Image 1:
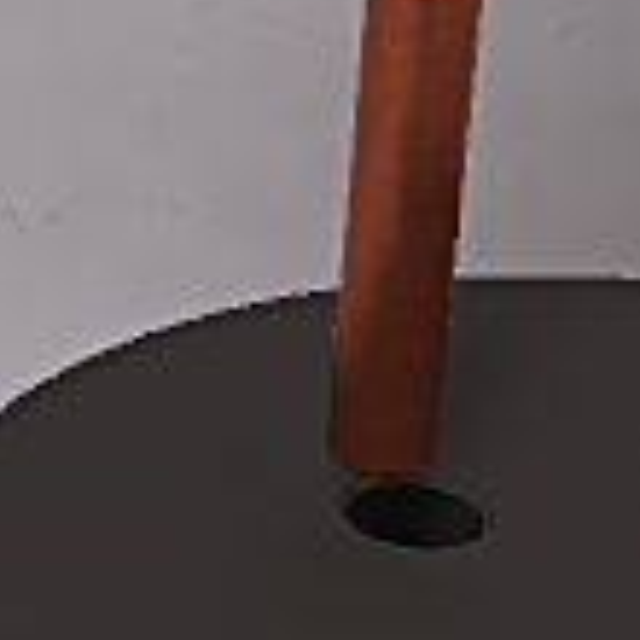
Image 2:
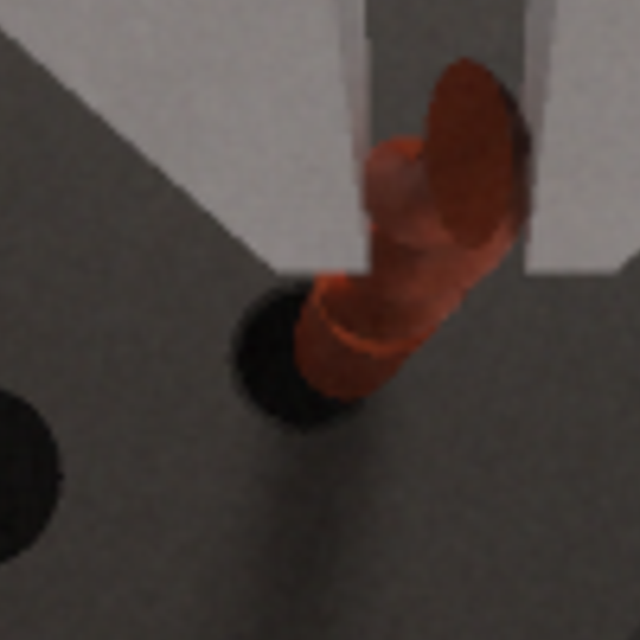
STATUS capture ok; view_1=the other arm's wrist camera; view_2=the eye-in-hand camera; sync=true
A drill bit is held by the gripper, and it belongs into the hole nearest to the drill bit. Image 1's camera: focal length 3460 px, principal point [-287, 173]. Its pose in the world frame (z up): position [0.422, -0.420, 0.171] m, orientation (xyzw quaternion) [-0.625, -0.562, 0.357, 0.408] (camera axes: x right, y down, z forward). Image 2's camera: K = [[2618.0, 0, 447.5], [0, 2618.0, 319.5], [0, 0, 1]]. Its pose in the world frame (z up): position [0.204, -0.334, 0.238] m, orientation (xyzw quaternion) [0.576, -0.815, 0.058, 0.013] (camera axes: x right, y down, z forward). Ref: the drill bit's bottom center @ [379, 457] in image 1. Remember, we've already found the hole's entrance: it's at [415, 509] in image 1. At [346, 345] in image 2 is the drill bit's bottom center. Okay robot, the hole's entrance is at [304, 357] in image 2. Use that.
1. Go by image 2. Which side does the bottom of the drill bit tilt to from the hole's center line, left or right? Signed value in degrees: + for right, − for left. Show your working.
Bottom at [346, 345]
50 mm back along its center line: [400, 260]
If it were straight, that would be at [393, 279]
The difference has a component of 7.2 px right
At about 19.06 px/mm, that's 7.2 / 19.06 = 0.4 mm
Its back end leans asin(0.4 / 50) = 0° that way
=> 0

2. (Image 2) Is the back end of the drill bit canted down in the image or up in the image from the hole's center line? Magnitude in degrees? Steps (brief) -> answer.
Bottom at [346, 345]
50 mm back along its center line: [400, 260]
If it were straight, that would be at [393, 279]
The difference has a component of 18.8 px up in the image
At about 19.01 px/mm, that's 18.8 / 19.01 = 1.0 mm
Its back end leans asin(1.0 / 50) = 1° that way, so its bottom points down in the image
=> up, 1 degree

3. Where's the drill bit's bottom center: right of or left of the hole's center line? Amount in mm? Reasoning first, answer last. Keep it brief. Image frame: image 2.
Bottom at [346, 345], hole at [304, 357]
Gap along the axis ≈ 4.2 mm
Pushed straight in, it lands at [343, 350]
Its miss has a component of 39.5 px right
Scale that way ≈ 13.74 px/mm
Offset = 39.5 / 13.74 = 2.9 mm
=> right, 2.9 mm
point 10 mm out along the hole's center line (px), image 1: [429, 385]
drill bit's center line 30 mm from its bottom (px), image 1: [416, 69]
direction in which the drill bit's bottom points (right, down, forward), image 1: [0.00, 0.90, 0.43]
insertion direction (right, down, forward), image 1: [-0.01, 0.91, 0.41]
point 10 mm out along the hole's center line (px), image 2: [309, 348]
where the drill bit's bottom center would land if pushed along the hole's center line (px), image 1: [374, 508]

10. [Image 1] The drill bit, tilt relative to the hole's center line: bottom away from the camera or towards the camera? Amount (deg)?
away, 1 degree

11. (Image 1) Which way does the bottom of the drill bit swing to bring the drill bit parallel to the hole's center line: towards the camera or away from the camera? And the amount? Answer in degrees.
towards, 1 degree
